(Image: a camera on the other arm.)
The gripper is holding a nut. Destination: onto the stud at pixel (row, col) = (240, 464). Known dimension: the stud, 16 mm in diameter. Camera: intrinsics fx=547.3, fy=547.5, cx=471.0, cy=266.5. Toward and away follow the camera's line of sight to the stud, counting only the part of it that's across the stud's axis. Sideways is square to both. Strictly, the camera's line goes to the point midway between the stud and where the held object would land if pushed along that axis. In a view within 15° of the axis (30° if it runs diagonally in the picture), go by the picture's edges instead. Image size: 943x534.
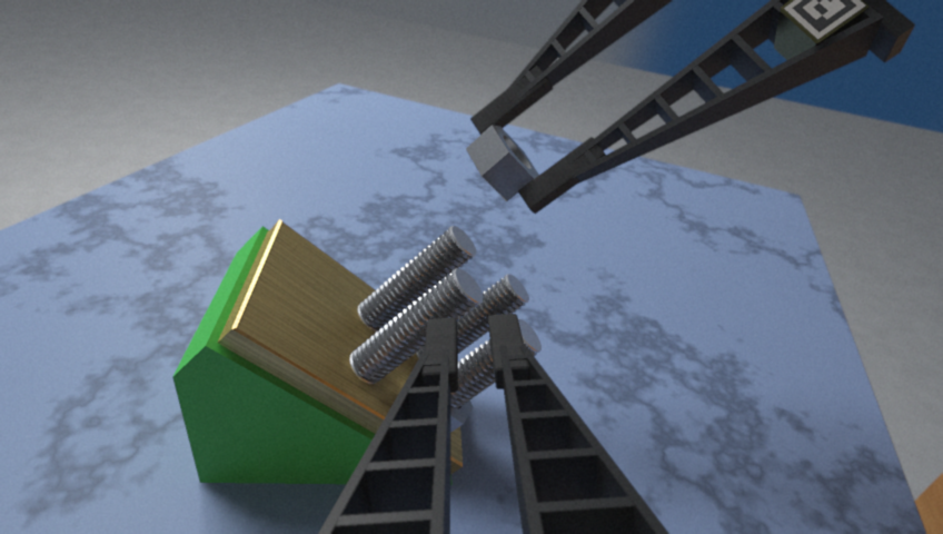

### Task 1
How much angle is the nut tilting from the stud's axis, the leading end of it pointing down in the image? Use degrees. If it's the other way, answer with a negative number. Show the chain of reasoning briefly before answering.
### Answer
Leading end at (490, 174)
10 mm back along its center line: (510, 158)
If it were straight, that would be at (509, 158)
The difference has a component of 0.1 px down in the image
At about 2.6 px/mm, that's 0.1 / 2.6 = 0.0 mm
Its rear end leans asin(0.0 / 10) = 0° that way
=> 0
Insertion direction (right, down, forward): [-0.73, 0.59, 0.35]
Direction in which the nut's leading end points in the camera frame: [-0.74, 0.58, 0.34]
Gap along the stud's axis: 24.9 mm
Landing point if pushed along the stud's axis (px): (445, 214)
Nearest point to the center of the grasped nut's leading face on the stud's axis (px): (511, 201)
